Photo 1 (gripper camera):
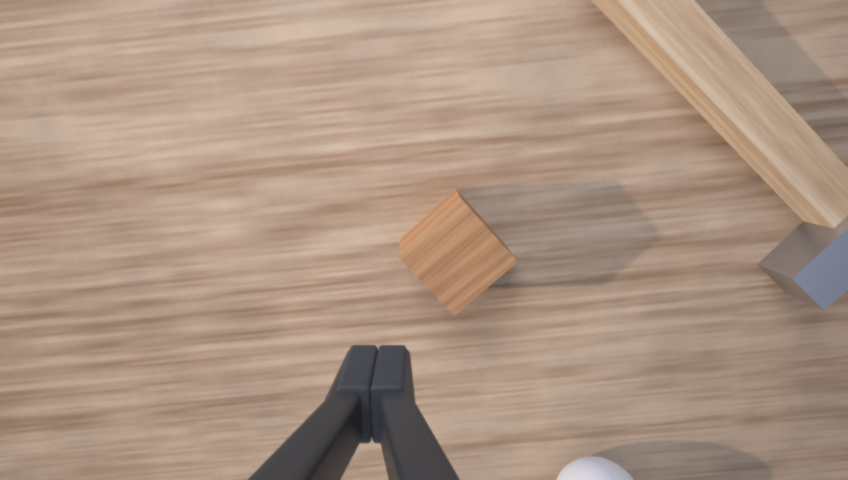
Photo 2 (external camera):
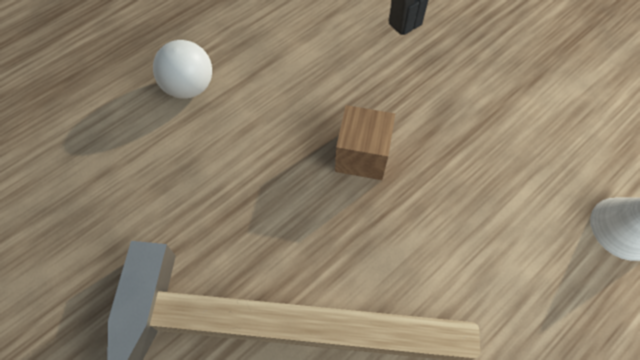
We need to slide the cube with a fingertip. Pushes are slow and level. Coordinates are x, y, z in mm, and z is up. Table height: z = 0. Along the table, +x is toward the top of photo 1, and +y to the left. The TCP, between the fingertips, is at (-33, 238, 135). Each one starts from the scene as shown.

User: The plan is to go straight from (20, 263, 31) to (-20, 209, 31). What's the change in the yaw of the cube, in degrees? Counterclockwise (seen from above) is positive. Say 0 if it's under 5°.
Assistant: 0

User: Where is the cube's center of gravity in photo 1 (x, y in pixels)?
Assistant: (454, 248)

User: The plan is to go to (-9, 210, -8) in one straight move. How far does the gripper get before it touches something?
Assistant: About 97 mm

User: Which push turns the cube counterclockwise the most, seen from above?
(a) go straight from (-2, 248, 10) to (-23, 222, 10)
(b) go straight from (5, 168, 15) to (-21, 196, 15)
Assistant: (a)
